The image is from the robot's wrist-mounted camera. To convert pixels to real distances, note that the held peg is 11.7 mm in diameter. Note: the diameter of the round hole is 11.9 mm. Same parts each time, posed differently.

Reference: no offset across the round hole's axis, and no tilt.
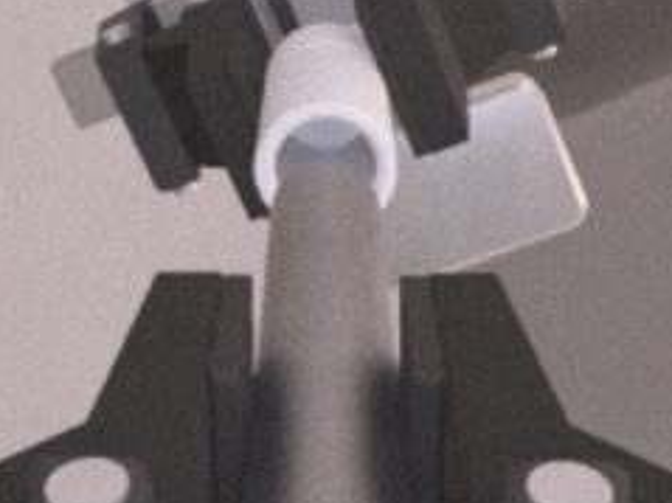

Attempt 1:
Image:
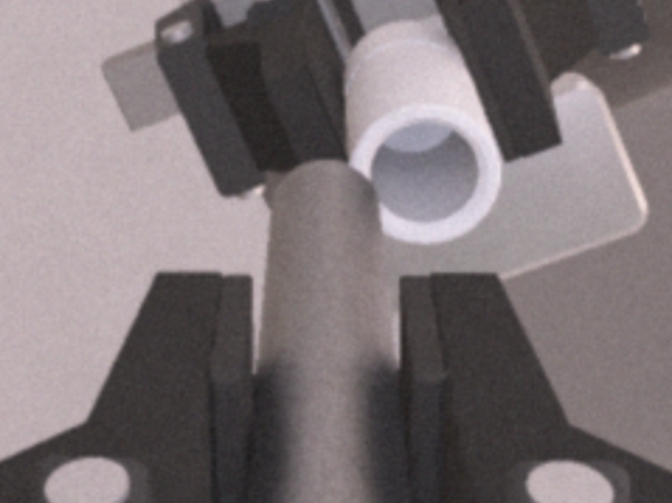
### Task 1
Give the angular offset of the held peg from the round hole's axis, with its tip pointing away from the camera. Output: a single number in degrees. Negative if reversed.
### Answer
0.0

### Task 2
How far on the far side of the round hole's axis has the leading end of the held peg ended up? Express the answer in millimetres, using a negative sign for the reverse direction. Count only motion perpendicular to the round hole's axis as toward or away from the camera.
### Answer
1.4
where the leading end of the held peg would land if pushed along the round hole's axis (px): [325, 197]

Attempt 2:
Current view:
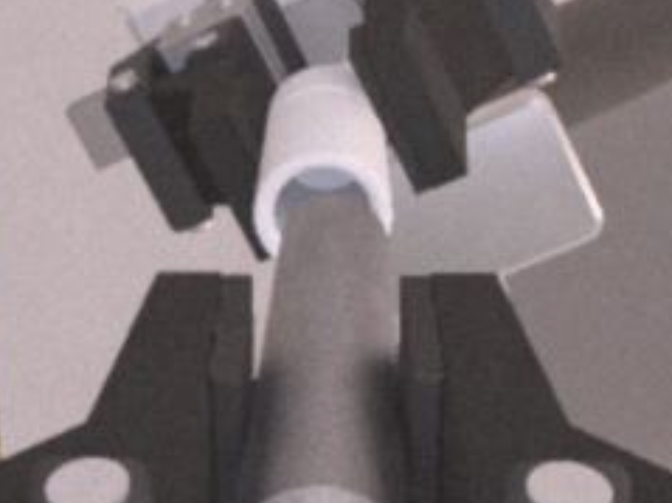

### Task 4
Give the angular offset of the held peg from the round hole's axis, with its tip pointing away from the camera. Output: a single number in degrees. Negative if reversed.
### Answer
7.5

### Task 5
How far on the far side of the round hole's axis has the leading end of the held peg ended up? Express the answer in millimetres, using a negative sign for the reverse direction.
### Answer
-3.0
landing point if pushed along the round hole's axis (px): [334, 194]

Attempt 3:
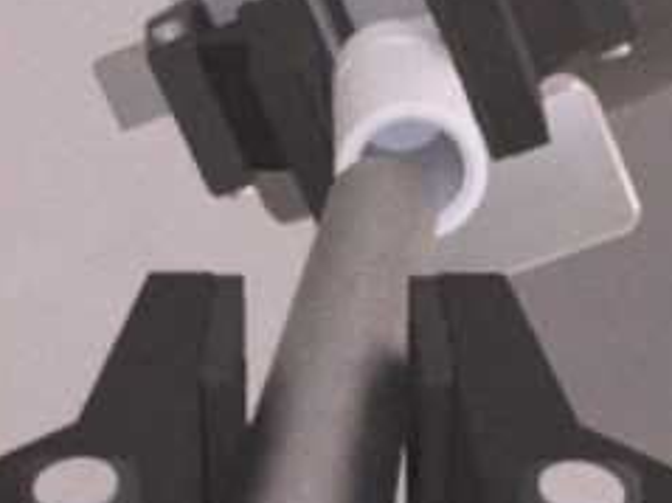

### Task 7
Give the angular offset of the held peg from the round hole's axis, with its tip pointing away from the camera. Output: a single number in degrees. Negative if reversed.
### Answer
-0.1

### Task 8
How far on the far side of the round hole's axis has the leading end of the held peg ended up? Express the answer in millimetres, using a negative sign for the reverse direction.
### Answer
1.5
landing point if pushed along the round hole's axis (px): [383, 191]

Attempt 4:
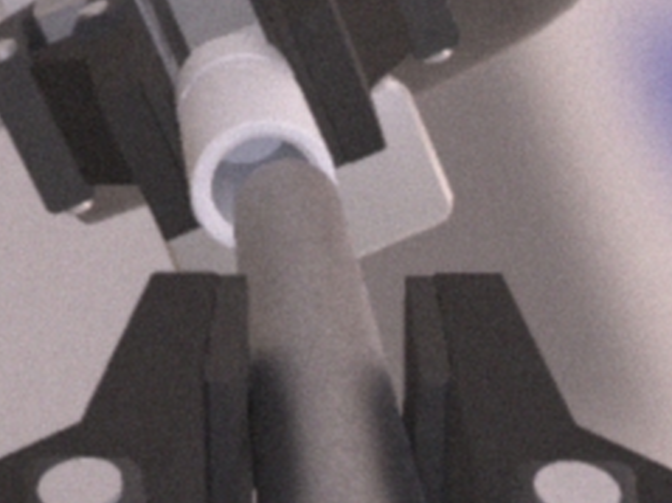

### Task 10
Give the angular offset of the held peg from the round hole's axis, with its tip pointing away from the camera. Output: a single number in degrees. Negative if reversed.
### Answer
1.1

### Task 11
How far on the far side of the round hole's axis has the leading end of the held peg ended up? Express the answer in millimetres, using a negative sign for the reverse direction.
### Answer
-0.3
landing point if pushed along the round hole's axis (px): [278, 181]

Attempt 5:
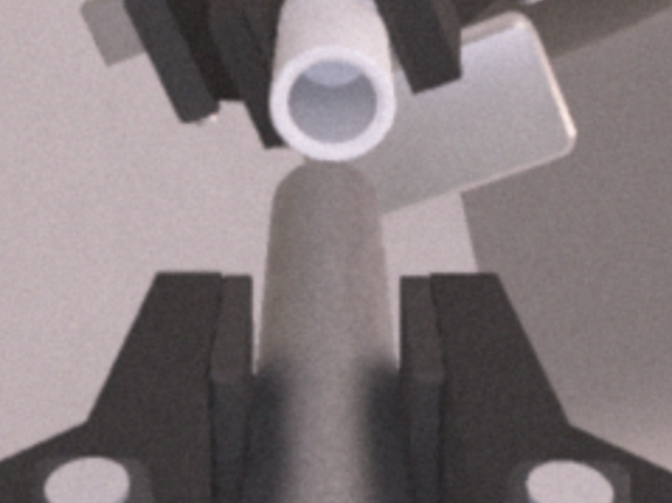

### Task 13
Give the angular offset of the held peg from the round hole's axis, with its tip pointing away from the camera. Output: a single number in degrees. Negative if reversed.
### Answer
3.3

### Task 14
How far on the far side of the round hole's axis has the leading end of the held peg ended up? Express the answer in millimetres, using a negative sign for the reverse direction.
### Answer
-1.4
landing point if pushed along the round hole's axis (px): [327, 96]

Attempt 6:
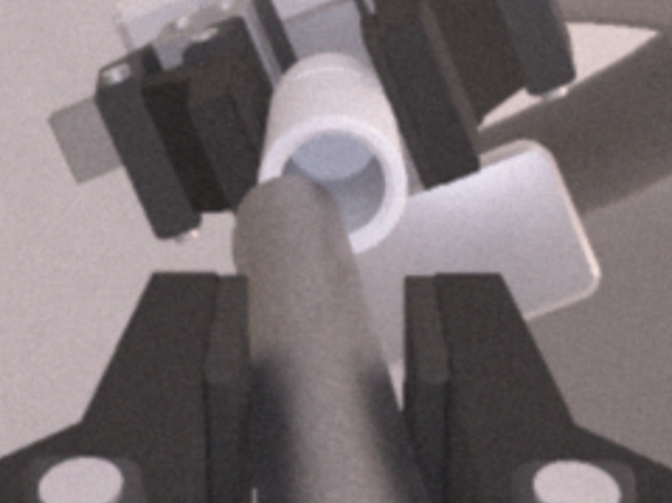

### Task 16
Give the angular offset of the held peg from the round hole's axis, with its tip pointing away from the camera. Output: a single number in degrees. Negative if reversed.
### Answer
-2.0

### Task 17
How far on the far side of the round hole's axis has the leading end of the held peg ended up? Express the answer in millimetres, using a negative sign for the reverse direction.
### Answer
2.6
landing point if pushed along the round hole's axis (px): [288, 209]

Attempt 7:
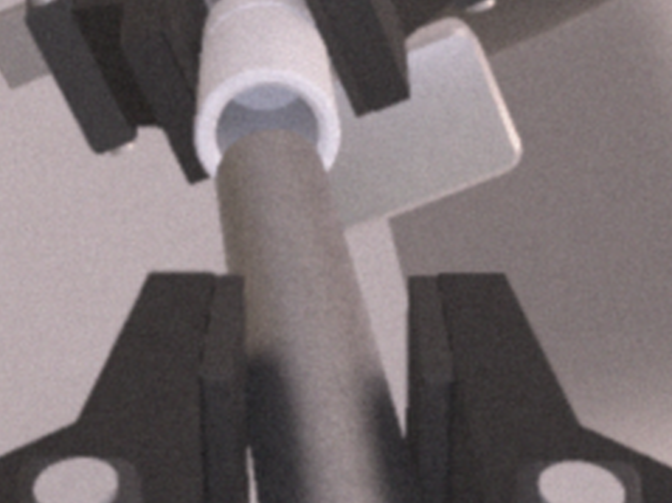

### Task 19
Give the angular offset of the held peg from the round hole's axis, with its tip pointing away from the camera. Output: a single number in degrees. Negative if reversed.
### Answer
-4.6

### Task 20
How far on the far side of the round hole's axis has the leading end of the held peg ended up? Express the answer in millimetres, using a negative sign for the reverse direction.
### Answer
0.0
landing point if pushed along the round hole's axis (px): [267, 137]
